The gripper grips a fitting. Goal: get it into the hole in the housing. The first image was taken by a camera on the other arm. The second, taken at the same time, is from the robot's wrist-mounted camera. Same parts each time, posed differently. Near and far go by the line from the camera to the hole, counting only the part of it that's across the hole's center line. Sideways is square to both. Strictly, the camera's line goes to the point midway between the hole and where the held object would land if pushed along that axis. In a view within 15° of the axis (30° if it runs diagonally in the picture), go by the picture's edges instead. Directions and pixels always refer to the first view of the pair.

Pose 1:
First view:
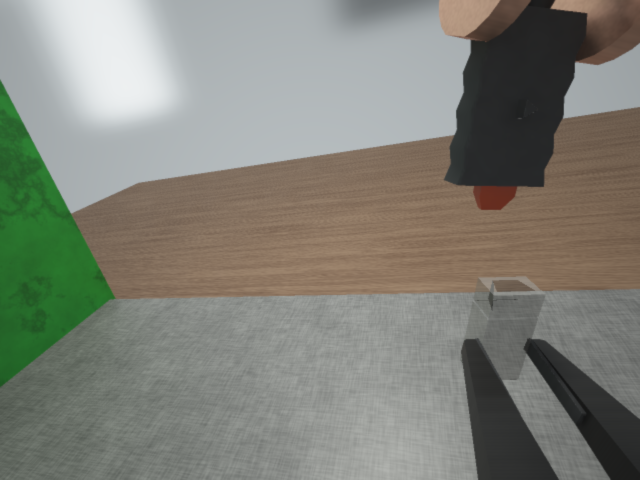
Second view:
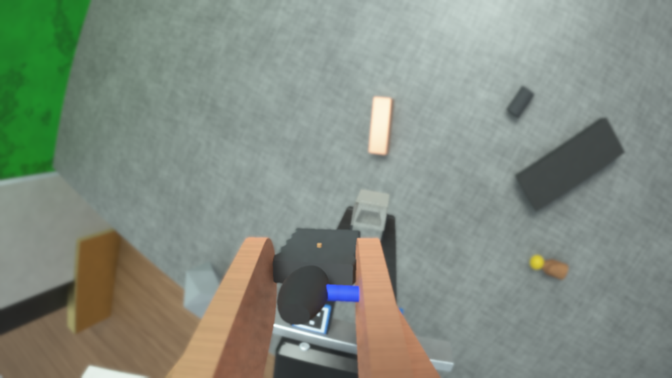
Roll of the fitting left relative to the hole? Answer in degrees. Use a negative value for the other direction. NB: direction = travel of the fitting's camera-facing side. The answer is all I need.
-8

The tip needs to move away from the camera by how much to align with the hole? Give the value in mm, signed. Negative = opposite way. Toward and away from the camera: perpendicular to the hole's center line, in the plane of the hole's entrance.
7.6

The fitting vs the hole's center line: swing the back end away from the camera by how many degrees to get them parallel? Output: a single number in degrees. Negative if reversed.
-6

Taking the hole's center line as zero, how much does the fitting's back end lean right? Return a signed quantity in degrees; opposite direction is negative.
0

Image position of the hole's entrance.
(510, 285)

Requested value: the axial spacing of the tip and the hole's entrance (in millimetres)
21.7

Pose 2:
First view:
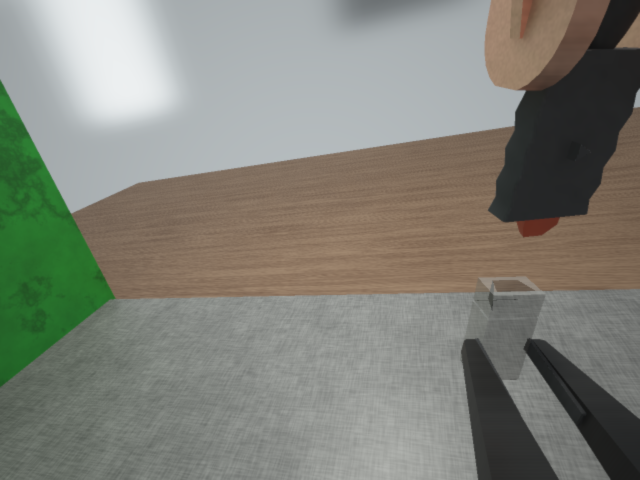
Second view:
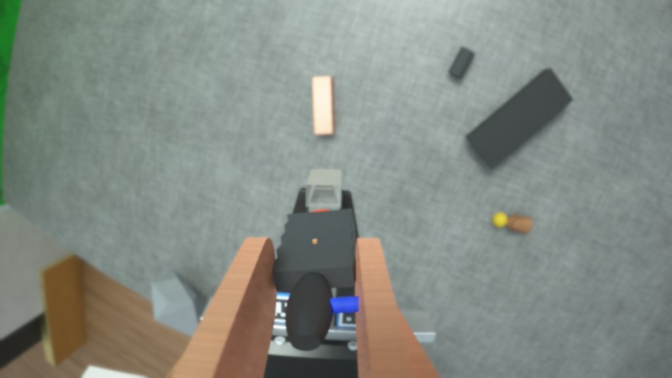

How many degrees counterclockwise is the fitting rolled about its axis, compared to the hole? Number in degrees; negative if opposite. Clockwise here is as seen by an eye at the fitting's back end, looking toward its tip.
7

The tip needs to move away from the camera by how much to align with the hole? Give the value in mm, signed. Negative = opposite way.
1.1

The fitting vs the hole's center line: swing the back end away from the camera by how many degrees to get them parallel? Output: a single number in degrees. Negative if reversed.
6

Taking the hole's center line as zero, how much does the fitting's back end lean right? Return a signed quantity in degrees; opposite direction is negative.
3

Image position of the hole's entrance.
(510, 285)

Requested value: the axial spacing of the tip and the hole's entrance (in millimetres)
15.2

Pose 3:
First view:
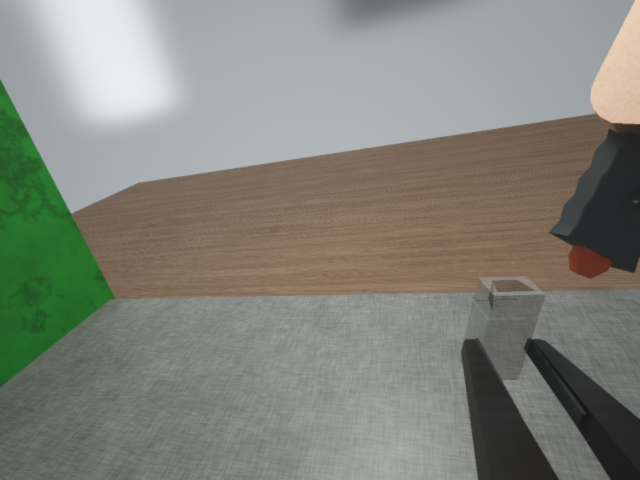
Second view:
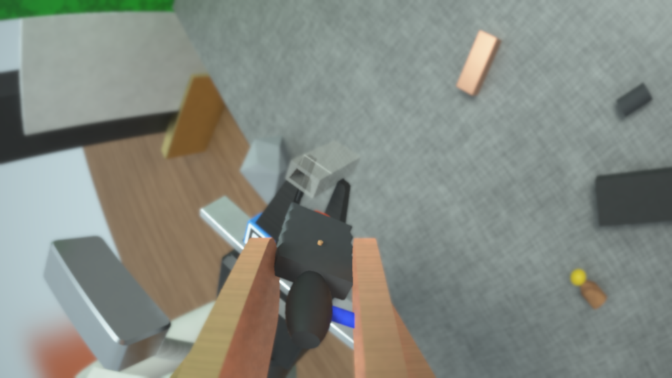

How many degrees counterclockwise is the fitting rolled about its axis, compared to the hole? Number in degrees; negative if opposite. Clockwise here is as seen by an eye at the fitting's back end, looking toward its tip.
0

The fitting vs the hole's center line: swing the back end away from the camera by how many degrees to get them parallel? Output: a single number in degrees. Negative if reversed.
-30

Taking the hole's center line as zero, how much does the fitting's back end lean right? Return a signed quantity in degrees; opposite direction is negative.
10

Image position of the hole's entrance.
(510, 285)

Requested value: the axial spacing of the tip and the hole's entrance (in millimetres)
5.4

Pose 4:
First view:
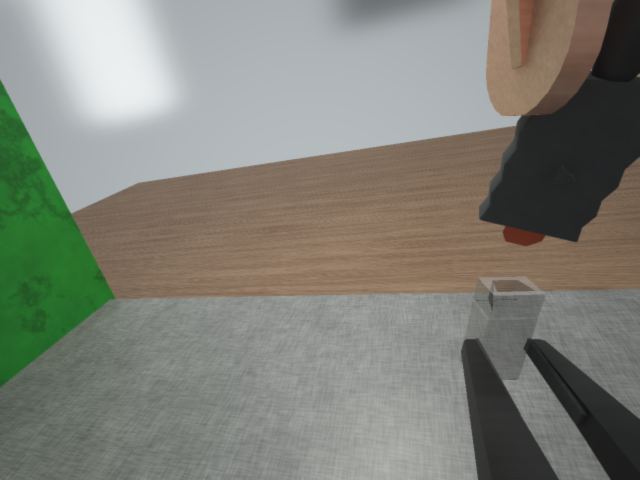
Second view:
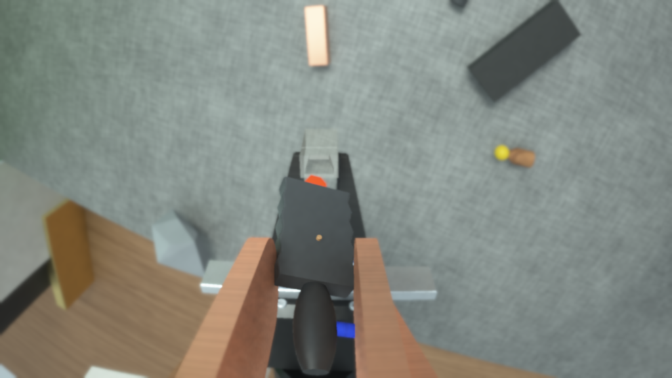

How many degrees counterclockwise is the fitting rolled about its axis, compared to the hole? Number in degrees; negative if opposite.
-22

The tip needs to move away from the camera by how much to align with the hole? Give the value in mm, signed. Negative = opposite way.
-0.5

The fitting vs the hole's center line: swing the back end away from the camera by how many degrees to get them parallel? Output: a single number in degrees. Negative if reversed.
13

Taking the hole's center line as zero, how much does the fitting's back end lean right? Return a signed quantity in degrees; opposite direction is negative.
12

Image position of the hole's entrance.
(510, 285)

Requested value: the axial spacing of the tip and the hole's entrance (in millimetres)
12.1

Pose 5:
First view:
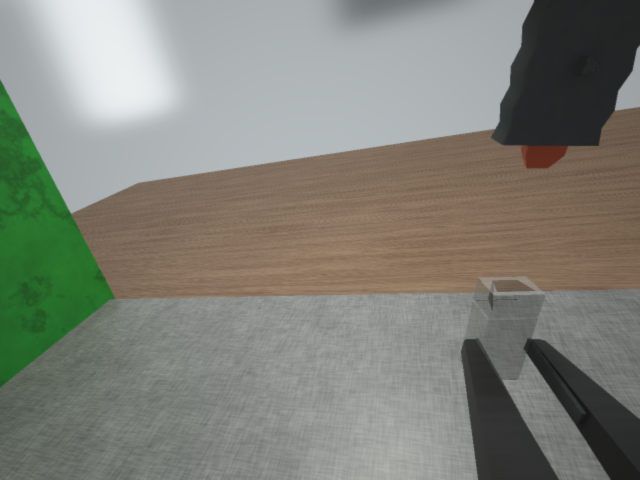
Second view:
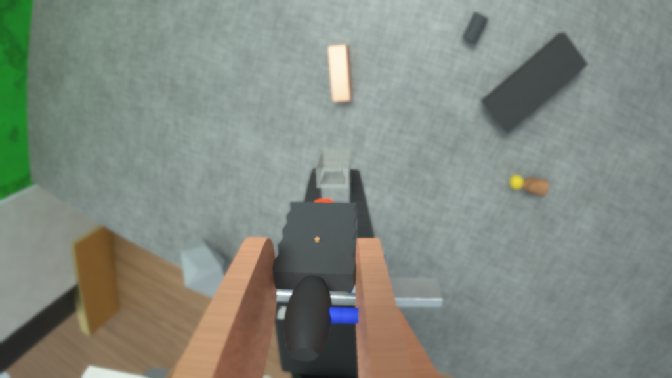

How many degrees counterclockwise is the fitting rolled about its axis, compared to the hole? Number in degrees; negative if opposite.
-1

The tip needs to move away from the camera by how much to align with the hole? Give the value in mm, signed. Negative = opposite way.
-2.1

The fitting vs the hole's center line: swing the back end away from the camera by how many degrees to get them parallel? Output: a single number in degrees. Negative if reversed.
6

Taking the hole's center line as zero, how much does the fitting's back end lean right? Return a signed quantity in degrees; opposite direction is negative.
5

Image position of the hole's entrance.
(510, 285)

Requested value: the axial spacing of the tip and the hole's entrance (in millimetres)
30.1

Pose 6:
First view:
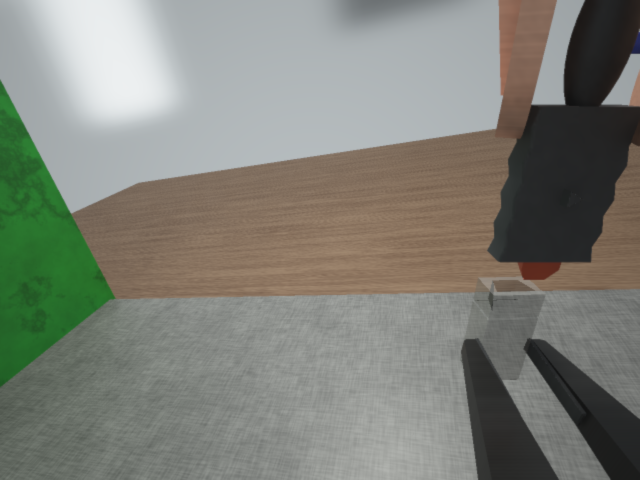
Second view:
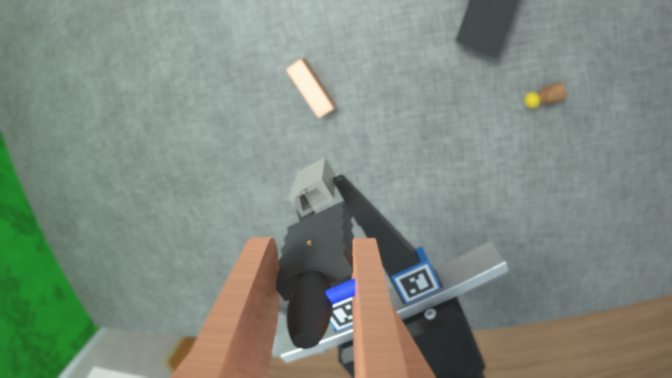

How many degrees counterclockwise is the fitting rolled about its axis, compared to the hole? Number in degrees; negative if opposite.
-2

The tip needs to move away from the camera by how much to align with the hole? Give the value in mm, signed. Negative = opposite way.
3.3

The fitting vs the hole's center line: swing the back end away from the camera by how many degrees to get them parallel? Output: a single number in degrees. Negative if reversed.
0

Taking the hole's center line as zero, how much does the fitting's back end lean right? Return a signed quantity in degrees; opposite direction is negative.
0

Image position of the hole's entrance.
(510, 285)

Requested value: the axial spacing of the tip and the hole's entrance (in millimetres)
5.4
